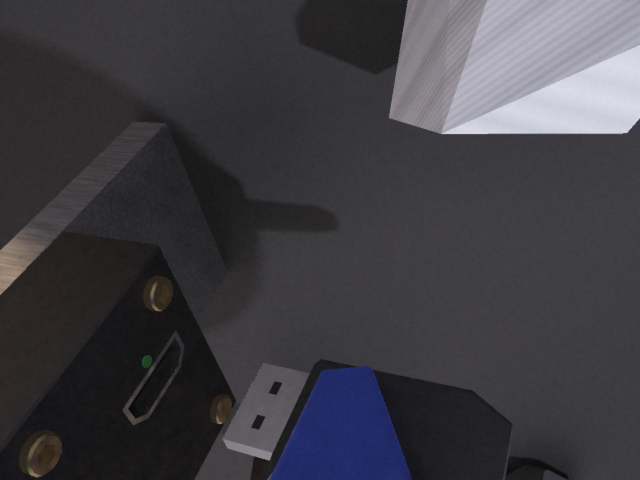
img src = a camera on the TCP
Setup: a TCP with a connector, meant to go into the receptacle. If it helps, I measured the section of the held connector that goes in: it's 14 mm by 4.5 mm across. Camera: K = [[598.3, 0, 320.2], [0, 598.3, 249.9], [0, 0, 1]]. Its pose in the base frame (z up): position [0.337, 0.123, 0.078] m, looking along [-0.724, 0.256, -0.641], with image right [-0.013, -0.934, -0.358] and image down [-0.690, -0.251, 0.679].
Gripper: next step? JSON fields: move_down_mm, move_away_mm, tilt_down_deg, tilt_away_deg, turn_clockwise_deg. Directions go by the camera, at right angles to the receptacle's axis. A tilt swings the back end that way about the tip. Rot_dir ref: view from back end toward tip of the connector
{"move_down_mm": -0.7, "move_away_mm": 0.7, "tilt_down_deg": 0, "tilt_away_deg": 0, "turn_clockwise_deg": -1}
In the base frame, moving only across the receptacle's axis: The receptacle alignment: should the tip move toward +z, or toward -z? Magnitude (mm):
0.9 mm -z
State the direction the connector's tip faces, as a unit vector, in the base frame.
[-0.18, 0.98, 0.00]
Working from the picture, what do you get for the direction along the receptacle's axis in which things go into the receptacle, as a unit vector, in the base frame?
[-0.18, 0.98, 0.00]
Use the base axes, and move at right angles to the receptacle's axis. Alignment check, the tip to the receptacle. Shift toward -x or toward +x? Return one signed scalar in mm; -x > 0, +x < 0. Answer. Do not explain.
0.3
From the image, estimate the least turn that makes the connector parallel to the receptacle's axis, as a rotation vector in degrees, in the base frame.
[0, 0, 0]
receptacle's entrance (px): [157, 380]
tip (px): [246, 407]
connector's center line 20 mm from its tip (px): [367, 437]
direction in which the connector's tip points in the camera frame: [-0.92, -0.12, 0.38]
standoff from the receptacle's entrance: 17.7 mm
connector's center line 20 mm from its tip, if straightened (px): [367, 437]
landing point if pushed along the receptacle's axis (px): [154, 383]
